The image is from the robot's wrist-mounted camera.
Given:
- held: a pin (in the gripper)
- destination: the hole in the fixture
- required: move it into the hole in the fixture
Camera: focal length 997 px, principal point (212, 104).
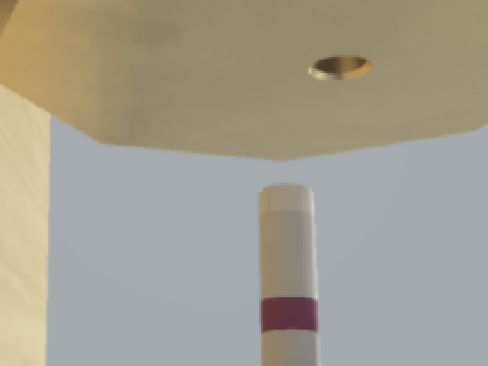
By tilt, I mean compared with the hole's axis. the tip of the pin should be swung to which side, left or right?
left
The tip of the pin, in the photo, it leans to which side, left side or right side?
right
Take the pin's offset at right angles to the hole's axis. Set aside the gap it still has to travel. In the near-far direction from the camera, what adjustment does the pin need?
Move it farther from the camera.
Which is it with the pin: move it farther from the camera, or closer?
Move it farther from the camera, 8.5 mm.
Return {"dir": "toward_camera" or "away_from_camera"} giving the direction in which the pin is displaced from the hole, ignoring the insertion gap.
{"dir": "toward_camera"}
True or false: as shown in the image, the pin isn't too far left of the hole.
False
